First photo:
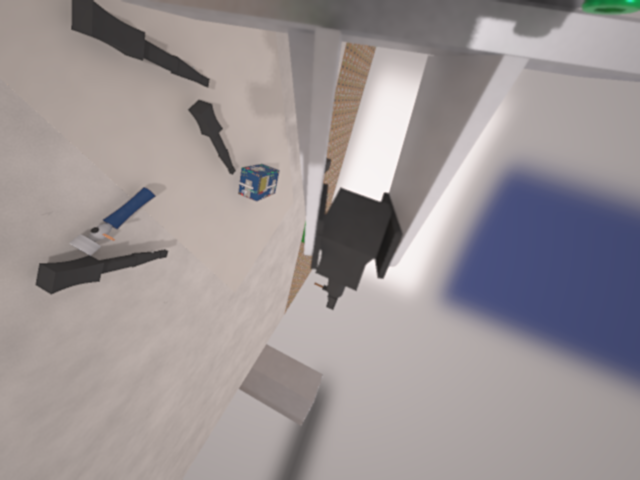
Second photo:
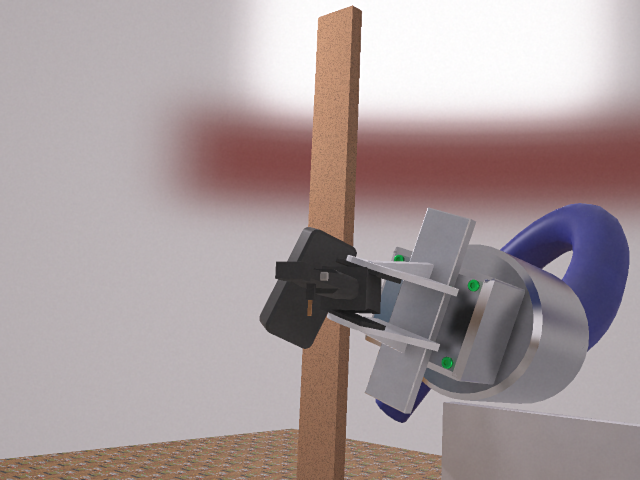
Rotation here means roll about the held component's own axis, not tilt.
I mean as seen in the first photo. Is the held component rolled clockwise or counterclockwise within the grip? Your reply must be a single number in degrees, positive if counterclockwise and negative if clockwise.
-18
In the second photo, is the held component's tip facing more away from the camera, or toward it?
toward
